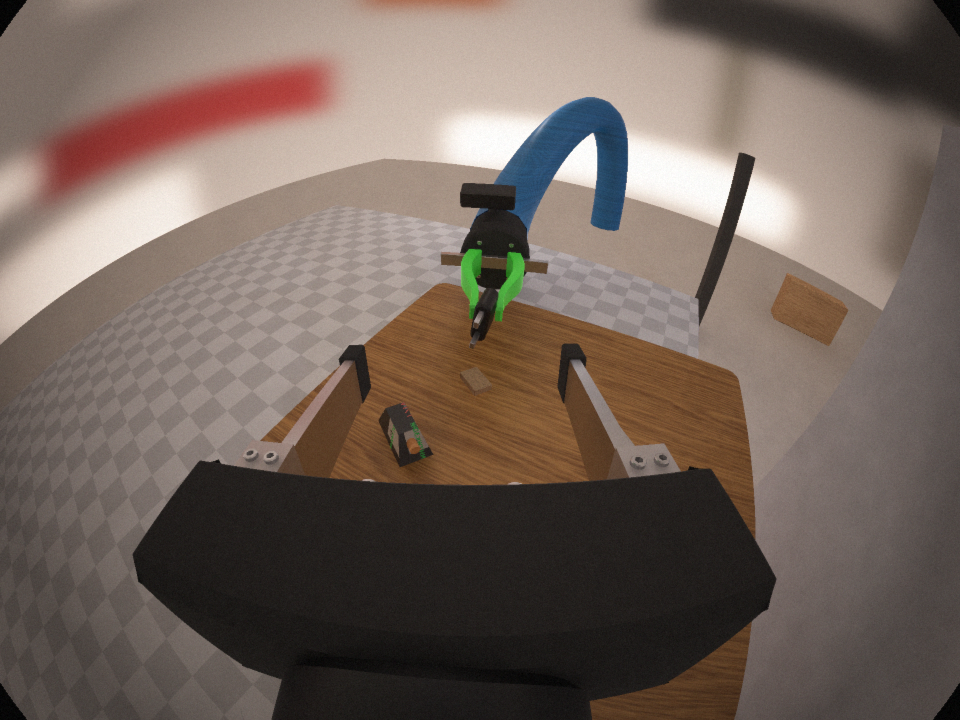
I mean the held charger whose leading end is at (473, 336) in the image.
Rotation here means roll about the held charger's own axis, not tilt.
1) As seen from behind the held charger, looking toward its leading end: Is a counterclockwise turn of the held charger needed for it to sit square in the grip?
No
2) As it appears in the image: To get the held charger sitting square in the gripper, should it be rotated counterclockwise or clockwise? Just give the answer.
Counterclockwise
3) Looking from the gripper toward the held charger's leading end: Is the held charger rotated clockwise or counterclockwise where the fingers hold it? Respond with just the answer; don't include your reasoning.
Counterclockwise
